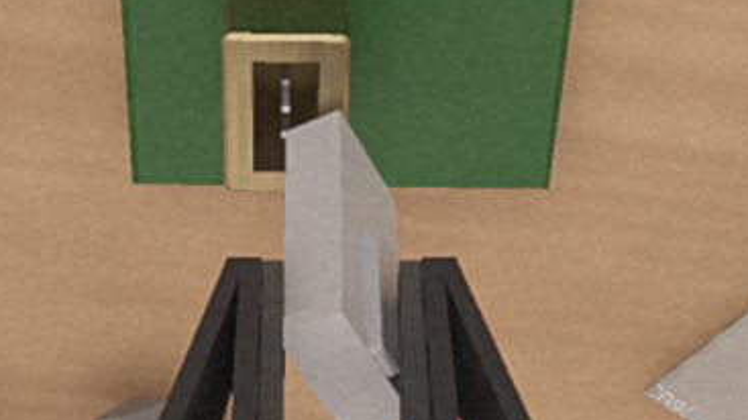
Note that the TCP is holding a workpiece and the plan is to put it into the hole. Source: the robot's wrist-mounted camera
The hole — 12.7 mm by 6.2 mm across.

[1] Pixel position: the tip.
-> x=341, y=164
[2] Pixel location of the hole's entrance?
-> x=285, y=118
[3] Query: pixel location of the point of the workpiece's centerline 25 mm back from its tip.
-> x=345, y=344
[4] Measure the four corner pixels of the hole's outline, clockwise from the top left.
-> x=251, y=61, x=320, y=62, x=317, y=172, x=252, y=172
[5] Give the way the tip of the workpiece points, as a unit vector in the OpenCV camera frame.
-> [0.00, -0.65, 0.76]
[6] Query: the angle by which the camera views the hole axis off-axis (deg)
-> 36°
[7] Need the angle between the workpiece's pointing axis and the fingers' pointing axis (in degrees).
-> 0°
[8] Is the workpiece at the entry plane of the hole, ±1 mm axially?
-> Yes
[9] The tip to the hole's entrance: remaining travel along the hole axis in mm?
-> 0.4 mm
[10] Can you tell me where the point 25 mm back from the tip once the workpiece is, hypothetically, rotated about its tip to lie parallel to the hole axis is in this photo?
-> x=346, y=345
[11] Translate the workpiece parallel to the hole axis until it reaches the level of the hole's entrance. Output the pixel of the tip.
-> x=341, y=161
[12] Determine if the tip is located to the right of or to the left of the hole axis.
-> Right
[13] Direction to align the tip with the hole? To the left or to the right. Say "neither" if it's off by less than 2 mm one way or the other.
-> Left
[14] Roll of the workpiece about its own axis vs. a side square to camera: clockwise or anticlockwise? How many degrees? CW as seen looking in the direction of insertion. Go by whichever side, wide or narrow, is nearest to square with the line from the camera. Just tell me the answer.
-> Anticlockwise, 26°
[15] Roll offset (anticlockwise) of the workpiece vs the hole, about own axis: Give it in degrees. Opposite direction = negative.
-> +28
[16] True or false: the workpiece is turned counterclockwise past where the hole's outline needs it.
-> True
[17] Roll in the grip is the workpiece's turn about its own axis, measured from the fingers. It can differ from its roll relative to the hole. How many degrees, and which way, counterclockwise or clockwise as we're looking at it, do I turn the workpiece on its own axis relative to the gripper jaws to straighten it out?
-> 27 degrees clockwise
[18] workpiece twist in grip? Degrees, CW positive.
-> -27°
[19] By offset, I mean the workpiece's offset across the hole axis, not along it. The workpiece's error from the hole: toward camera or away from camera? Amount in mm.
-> Away from camera, 5.1 mm.
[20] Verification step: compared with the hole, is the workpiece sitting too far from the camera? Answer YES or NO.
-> YES
